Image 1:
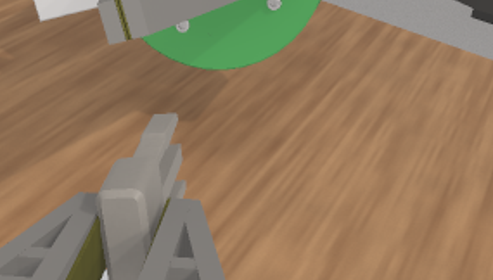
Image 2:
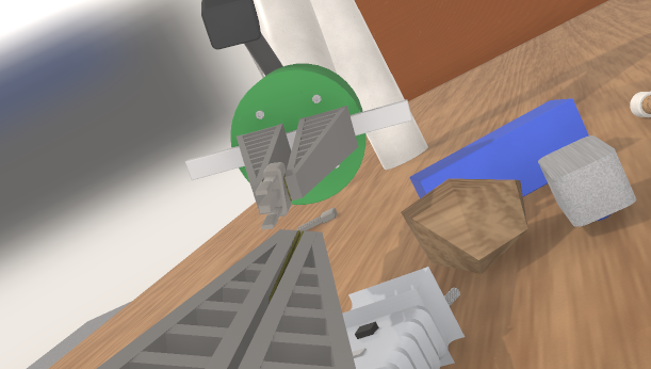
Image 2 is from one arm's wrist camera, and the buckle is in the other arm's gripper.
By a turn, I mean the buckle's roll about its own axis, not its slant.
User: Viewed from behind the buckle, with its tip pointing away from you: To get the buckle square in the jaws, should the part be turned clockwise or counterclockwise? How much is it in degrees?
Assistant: 8° clockwise
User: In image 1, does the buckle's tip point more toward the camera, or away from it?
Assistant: away
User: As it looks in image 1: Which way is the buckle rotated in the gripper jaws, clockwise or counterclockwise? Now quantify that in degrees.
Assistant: 8° counterclockwise
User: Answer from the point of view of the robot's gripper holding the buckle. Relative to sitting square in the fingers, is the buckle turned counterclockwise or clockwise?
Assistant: counterclockwise
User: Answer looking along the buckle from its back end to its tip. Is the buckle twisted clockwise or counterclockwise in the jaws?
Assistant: counterclockwise
